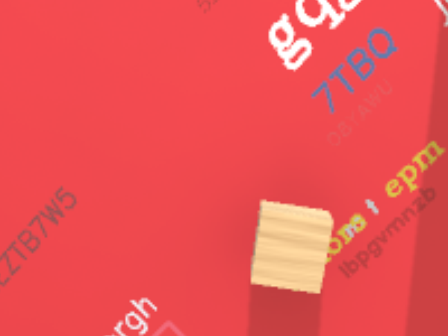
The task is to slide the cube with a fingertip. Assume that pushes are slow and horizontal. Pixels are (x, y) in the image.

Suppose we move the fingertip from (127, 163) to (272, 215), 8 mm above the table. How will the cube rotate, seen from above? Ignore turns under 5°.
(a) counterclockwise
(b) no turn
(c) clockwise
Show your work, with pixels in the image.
In the image, it goes mostly right.
The center of mass is at (290, 246).
The push's line passes above the center of mass.
Pushing right, above the center of mass, turns it clockwise.
Answer: c
